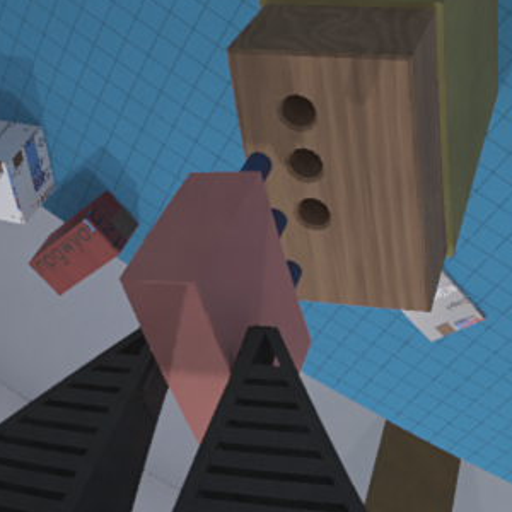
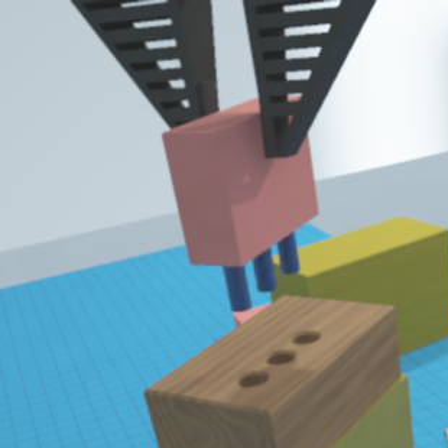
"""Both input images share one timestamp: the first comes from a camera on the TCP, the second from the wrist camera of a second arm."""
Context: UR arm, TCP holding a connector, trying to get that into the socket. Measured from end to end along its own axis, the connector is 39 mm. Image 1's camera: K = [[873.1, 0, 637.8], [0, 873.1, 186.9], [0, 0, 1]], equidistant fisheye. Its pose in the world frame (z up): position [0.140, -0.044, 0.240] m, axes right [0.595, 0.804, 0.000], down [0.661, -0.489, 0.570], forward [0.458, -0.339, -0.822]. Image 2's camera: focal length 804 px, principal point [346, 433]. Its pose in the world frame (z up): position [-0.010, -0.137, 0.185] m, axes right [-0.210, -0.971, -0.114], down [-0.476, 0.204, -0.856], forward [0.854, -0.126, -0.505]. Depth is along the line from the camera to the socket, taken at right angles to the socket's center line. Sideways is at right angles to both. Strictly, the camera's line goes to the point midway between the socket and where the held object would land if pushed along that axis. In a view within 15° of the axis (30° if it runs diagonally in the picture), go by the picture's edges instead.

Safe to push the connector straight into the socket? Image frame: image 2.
No. Twist the connector 4.7° clockwise, as seen from its rear end. Then push it straight in.
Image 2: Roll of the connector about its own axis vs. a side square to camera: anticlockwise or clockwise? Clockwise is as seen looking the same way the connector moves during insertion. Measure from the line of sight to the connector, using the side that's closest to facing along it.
Clockwise
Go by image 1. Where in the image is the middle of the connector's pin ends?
[275, 218]
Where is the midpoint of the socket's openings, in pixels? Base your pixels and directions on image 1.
[304, 165]
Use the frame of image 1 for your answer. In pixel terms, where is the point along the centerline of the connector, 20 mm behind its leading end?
[237, 291]
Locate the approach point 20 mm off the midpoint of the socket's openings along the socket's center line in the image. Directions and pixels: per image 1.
[271, 226]
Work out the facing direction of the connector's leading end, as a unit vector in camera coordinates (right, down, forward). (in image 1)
[0.00, -0.57, 0.82]
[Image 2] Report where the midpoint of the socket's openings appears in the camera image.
[280, 357]
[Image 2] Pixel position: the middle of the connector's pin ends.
[267, 288]
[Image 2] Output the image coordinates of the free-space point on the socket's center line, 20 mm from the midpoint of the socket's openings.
[266, 280]
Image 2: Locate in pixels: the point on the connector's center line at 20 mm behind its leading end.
[252, 204]
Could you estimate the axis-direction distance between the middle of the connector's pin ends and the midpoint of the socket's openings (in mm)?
18.0
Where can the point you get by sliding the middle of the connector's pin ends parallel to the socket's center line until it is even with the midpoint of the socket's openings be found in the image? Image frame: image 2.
[279, 357]
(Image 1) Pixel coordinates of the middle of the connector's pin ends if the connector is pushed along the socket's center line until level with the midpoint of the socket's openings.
[305, 164]
